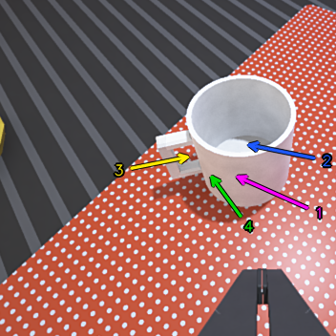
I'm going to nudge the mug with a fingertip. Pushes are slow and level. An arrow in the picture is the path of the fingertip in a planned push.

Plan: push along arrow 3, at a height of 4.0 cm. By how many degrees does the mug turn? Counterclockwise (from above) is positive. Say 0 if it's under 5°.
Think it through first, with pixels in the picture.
The push goes from (131, 168) to (187, 157).
In the picture, it goes mostly right.
The center of mass is at (238, 149). Projected to the push's height, it's at (237, 145).
The push's line passes through the center of mass.
Pushing right, through the center of mass, slides it with almost no turn.
Answer: 0
